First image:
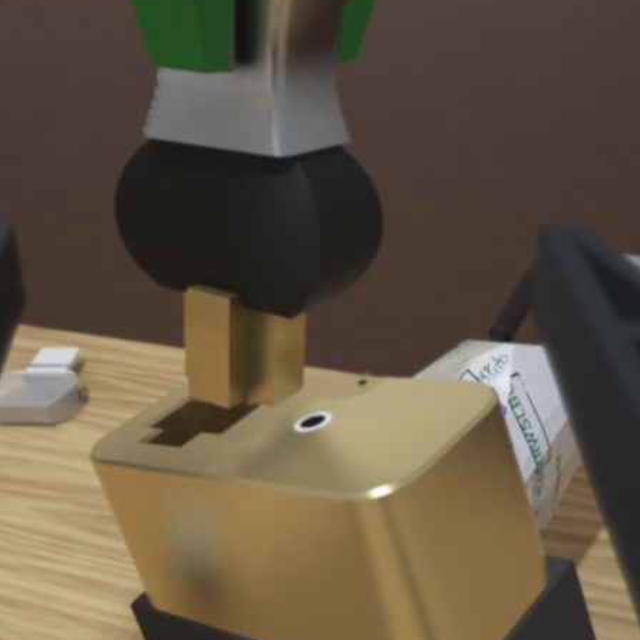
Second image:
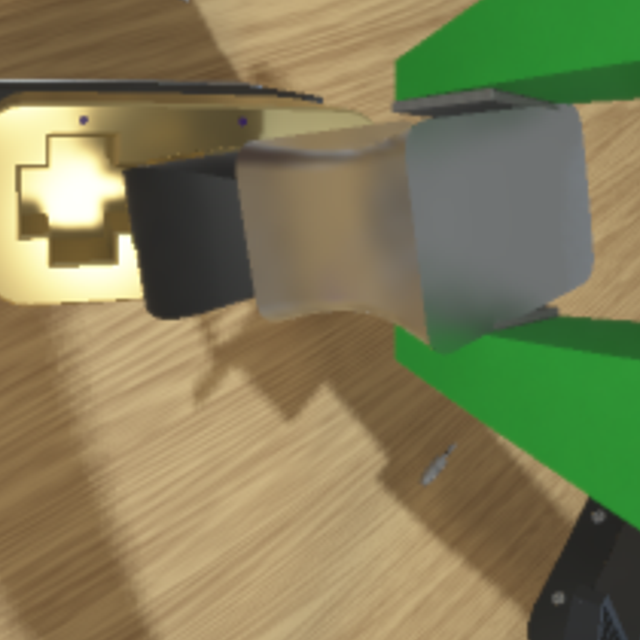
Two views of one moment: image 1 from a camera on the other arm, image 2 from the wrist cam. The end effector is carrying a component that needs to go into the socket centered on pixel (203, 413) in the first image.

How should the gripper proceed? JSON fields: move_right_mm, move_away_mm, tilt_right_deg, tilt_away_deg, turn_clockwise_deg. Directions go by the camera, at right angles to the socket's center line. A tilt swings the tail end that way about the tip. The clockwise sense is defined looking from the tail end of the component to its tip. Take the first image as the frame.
{"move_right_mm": -10.7, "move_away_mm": 16.3, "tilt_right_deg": -19, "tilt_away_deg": 6, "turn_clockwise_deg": 7}

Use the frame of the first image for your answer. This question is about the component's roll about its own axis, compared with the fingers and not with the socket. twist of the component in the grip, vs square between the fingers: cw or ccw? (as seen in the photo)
ccw
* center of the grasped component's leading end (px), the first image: (243, 385)
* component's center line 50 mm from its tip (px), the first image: (245, 158)
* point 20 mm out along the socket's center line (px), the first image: (174, 336)
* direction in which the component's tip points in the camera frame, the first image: [-0.02, 0.95, 0.32]
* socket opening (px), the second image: (82, 201)
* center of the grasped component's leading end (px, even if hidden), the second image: (176, 212)
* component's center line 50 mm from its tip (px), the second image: (327, 213)
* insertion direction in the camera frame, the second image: [-0.49, -0.21, 0.85]
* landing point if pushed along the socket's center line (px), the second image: (168, 204)
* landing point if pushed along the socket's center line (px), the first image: (256, 420)

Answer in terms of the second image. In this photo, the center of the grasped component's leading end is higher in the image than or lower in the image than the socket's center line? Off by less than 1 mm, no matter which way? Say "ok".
lower
